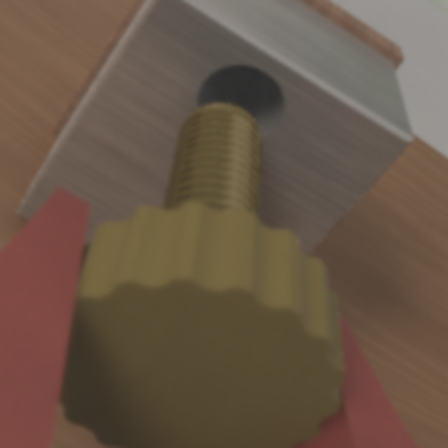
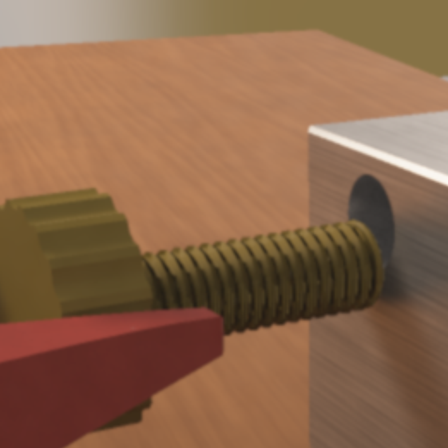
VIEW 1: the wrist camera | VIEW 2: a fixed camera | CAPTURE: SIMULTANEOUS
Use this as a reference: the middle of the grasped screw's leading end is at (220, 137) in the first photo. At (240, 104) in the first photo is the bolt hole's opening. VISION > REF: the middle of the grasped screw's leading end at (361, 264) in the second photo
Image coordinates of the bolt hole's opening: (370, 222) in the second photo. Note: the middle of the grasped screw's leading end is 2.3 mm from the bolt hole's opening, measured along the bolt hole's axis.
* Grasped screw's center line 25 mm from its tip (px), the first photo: (212, 198)
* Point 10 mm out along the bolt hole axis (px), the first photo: (237, 125)
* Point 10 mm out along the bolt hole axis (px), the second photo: (329, 228)
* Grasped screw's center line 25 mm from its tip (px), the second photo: (259, 282)
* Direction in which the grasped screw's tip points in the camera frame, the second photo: [0.89, -0.19, 0.42]
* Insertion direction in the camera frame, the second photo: [0.91, -0.17, 0.39]
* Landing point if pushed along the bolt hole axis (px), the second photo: (370, 263)
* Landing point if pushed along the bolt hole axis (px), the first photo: (221, 132)

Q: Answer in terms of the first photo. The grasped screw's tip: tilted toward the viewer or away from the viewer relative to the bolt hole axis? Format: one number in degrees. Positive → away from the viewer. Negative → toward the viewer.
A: -1

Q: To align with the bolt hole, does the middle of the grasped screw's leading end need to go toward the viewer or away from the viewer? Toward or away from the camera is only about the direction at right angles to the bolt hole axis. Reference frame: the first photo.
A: Toward

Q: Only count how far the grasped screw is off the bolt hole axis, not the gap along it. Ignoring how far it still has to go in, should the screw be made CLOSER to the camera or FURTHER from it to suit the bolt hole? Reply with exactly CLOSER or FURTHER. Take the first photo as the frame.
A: CLOSER

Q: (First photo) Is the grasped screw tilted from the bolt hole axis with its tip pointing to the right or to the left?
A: Left

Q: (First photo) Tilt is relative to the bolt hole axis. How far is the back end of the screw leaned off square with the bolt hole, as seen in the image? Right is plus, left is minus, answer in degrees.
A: 2°

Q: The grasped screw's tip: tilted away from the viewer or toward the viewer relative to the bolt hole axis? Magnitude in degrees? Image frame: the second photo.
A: Away, 2 degrees

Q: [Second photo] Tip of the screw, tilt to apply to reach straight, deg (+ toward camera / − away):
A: 2°

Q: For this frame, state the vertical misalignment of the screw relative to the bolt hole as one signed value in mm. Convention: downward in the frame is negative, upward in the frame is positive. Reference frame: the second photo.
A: -9 mm

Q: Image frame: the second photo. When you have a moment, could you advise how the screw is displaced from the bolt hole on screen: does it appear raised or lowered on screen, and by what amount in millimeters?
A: Lowered, 9 mm

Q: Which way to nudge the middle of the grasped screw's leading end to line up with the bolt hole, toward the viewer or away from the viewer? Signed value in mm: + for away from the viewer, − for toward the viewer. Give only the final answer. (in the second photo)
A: -2

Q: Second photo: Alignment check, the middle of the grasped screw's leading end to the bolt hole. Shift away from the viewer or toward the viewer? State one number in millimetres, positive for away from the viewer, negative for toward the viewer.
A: -2
